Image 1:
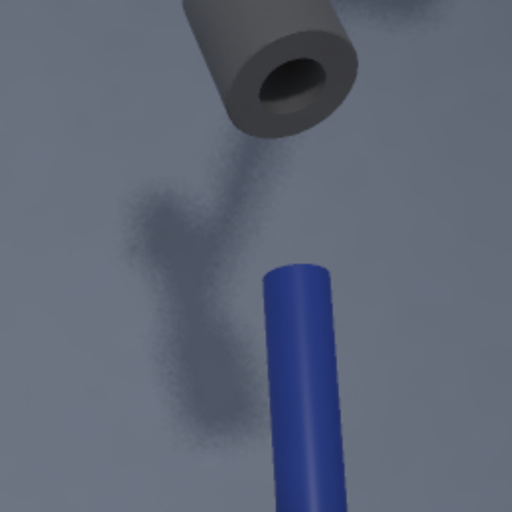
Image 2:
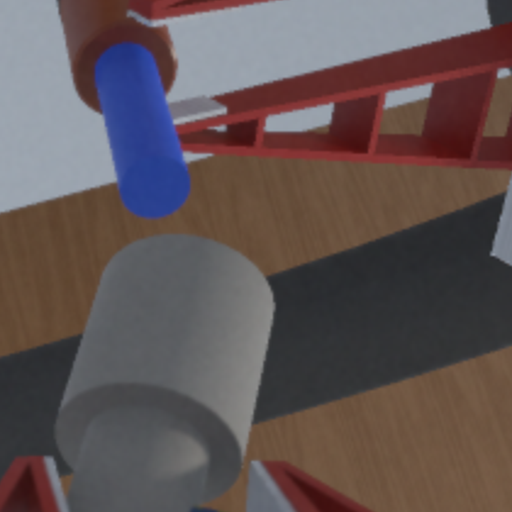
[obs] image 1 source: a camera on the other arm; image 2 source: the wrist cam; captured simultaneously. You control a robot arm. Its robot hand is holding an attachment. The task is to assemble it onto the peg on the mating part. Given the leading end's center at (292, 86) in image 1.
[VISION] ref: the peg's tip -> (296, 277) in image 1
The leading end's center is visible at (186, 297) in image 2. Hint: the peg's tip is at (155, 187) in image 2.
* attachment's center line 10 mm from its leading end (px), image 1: (271, 41)
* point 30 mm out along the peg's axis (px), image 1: (283, 84)
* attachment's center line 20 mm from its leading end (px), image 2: (153, 424)
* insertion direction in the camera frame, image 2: [0.02, -0.58, 0.81]
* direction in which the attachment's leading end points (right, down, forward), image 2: [0.30, -0.72, 0.63]
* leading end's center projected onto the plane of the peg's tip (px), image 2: (155, 178)
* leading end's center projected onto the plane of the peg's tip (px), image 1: (305, 277)

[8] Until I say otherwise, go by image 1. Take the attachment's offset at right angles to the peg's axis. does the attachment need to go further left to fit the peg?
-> yes

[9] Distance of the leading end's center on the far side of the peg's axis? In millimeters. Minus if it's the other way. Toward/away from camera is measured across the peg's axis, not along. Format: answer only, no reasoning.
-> 0.4

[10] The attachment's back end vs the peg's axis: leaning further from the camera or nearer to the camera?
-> further

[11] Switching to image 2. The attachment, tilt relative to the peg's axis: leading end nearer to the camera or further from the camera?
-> nearer

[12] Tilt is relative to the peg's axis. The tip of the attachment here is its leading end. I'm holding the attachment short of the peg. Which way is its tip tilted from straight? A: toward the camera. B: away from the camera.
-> A
